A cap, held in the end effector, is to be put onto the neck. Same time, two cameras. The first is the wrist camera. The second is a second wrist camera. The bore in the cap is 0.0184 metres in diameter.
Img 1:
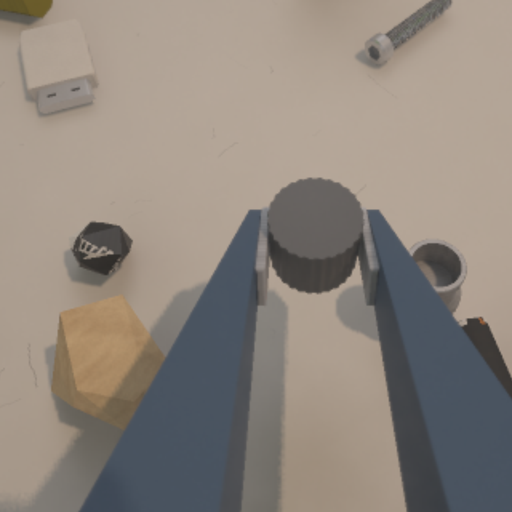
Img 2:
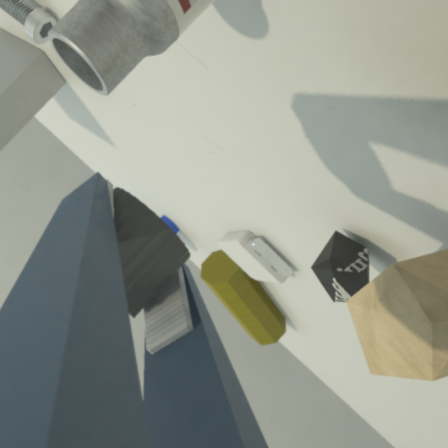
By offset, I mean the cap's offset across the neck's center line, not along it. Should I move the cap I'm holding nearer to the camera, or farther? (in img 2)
I should move it nearer.
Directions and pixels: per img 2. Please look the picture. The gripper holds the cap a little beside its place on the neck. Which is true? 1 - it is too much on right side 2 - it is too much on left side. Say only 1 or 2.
1
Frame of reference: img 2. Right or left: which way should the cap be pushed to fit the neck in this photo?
It should be pushed to the left.
